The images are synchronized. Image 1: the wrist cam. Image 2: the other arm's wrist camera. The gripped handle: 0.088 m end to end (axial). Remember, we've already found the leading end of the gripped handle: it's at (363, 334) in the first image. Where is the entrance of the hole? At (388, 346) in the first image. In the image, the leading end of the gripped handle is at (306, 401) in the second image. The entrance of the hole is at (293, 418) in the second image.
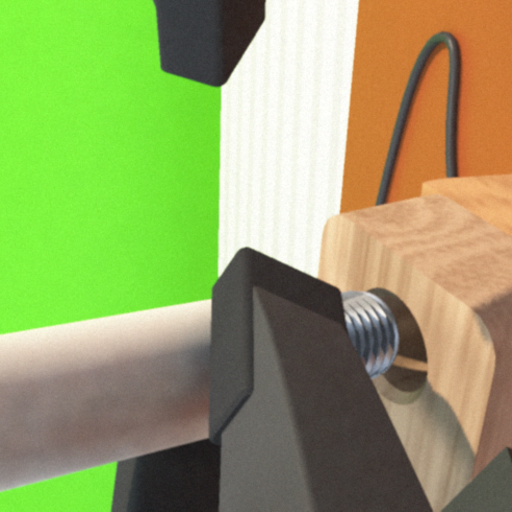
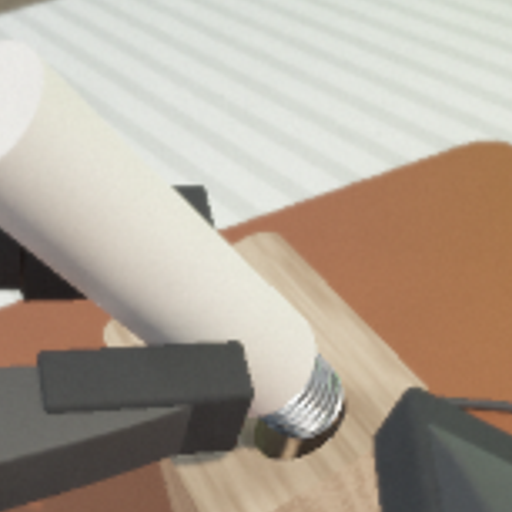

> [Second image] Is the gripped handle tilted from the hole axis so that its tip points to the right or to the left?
right
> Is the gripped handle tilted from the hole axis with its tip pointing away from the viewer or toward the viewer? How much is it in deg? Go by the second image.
18° away
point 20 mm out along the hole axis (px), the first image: (293, 374)
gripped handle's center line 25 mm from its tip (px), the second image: (244, 345)
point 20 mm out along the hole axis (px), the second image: (255, 341)
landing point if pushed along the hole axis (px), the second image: (311, 412)
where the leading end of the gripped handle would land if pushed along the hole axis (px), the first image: (377, 330)
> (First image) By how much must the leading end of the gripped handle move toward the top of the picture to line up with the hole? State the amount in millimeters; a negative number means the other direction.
-3.2
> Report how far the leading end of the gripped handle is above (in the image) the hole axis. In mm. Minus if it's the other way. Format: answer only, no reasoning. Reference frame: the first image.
3.2
